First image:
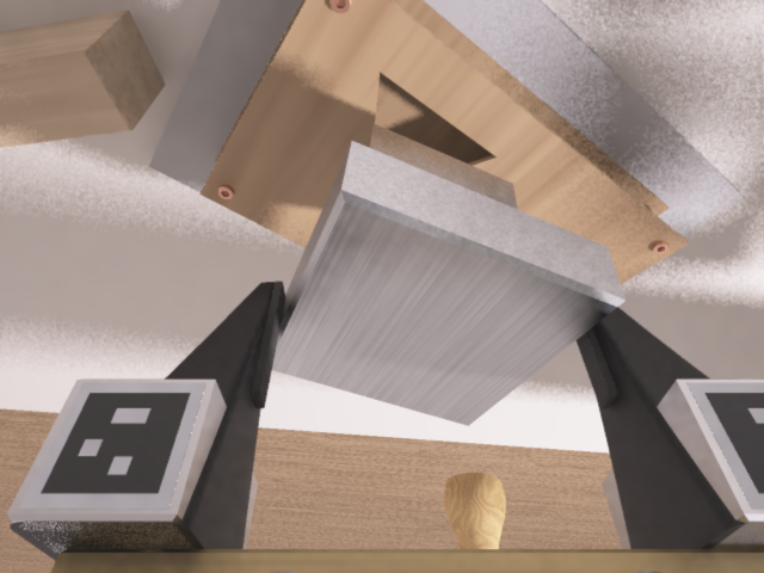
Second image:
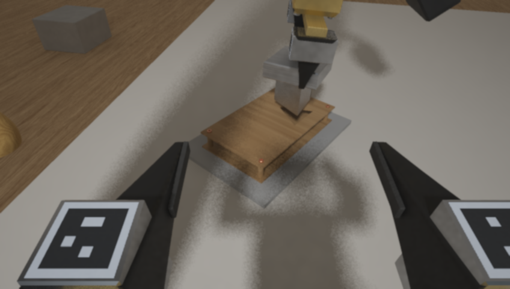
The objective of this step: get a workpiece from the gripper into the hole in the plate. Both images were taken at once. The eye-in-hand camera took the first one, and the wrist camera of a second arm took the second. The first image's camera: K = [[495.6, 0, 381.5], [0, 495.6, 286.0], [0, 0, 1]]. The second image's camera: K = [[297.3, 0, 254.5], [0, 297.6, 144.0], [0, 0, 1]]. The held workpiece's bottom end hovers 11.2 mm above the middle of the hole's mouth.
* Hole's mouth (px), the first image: (414, 148)
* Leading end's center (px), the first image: (425, 188)
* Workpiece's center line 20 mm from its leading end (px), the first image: (424, 245)
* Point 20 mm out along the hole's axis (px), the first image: (415, 199)
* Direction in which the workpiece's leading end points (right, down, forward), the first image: [0.08, -0.73, 0.68]
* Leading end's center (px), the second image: (293, 104)
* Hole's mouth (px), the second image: (295, 113)
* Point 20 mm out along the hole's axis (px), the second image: (298, 95)
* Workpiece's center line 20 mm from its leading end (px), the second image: (296, 85)
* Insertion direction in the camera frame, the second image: [-0.03, 0.78, 0.63]
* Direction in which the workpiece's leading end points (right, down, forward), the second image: [-0.05, 0.80, 0.60]
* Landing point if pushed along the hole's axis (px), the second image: (292, 114)
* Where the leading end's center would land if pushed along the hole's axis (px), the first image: (424, 160)
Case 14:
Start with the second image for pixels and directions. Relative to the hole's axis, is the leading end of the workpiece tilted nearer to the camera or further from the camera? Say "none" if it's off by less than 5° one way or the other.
none
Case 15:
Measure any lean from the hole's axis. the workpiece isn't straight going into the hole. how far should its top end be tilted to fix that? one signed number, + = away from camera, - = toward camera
-2°
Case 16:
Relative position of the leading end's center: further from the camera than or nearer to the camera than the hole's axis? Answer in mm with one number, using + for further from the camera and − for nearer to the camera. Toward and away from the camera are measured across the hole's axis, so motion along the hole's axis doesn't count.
-3.0
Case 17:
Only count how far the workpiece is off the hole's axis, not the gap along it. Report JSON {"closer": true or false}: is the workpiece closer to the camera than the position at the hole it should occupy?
{"closer": true}
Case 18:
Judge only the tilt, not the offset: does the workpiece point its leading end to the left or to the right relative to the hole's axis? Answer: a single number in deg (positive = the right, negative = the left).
0
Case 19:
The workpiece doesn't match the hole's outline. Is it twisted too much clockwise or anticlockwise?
anticlockwise
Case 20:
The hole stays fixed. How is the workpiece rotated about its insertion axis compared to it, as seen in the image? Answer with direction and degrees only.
counterclockwise 13 degrees
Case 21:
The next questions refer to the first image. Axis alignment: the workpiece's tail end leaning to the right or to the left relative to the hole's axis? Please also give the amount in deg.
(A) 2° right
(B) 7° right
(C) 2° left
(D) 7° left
C
